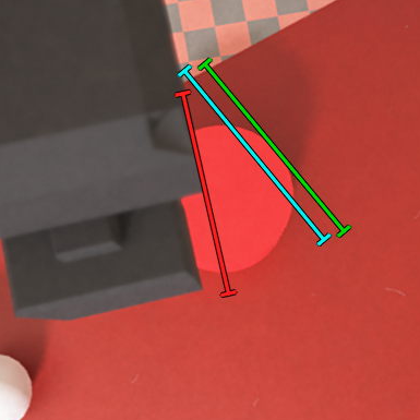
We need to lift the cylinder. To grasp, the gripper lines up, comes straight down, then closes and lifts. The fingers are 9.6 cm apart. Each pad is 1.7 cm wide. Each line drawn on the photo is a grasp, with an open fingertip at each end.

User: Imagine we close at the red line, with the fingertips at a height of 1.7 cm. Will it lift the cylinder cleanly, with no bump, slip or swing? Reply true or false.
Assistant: true
